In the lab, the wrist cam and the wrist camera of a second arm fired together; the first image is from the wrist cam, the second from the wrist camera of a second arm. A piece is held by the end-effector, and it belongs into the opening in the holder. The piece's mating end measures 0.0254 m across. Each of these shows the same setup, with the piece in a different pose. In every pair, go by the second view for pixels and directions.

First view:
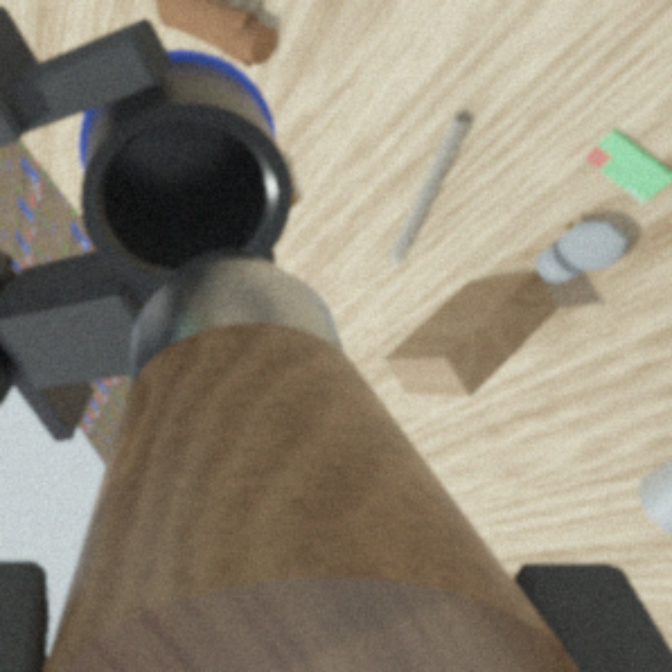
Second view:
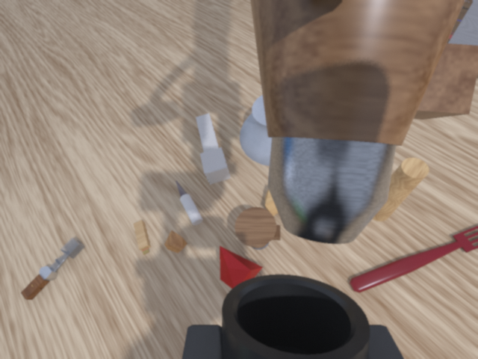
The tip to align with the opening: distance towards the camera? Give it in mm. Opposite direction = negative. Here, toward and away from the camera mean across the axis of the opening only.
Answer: 2.9
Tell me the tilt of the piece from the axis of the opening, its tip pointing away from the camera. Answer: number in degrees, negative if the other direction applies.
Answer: 1
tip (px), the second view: (318, 230)
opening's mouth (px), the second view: (291, 307)
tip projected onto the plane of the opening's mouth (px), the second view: (315, 304)

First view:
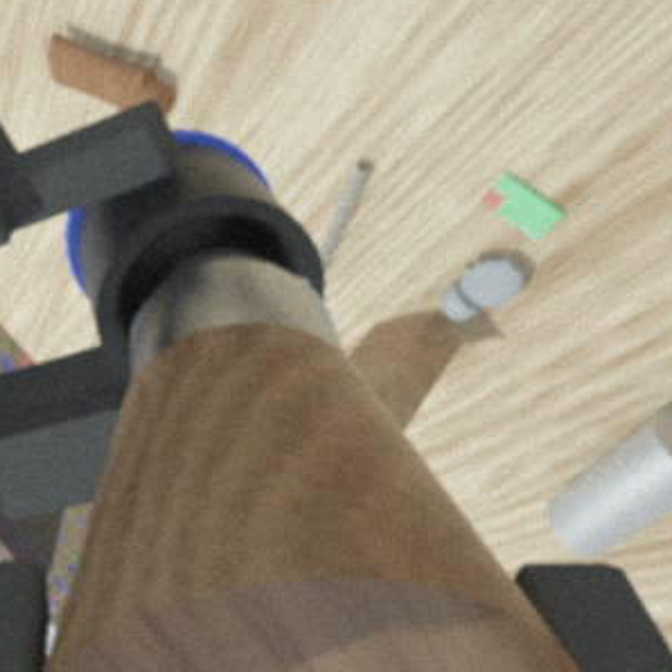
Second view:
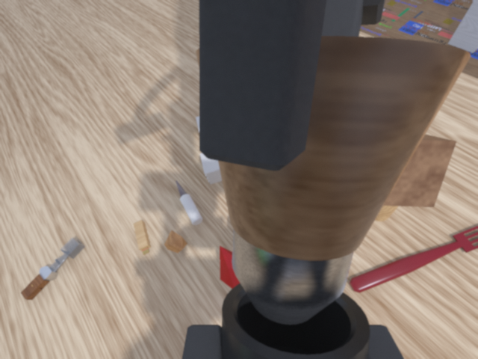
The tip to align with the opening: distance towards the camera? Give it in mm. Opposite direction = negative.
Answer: 1.2
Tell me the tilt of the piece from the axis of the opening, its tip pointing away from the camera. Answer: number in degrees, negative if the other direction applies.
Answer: 13
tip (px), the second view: (282, 295)
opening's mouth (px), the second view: (291, 307)
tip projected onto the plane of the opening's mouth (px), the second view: (282, 303)

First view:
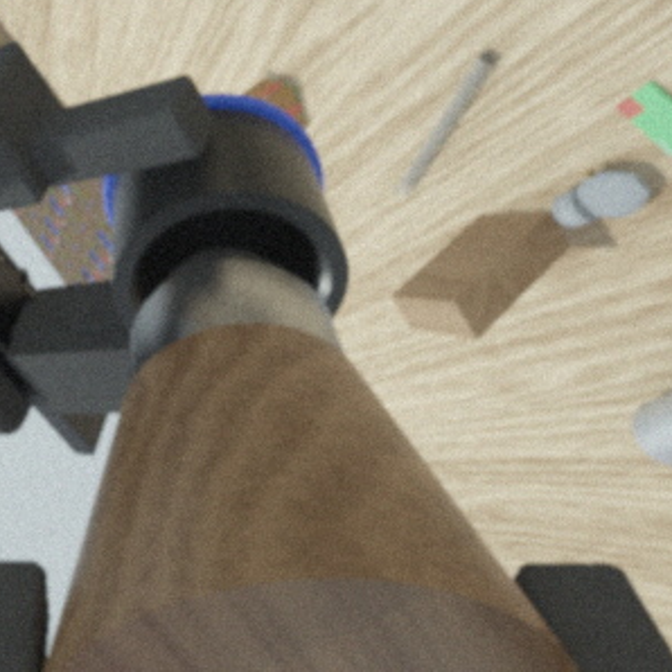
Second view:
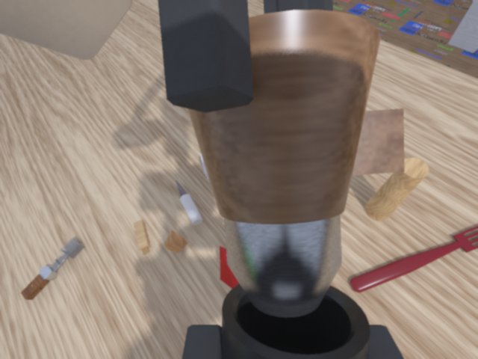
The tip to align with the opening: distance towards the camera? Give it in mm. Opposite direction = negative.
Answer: -1.1
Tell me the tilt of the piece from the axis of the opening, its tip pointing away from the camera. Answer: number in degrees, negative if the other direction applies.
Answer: -1
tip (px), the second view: (284, 295)
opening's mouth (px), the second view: (291, 307)
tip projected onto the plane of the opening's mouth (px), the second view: (284, 309)
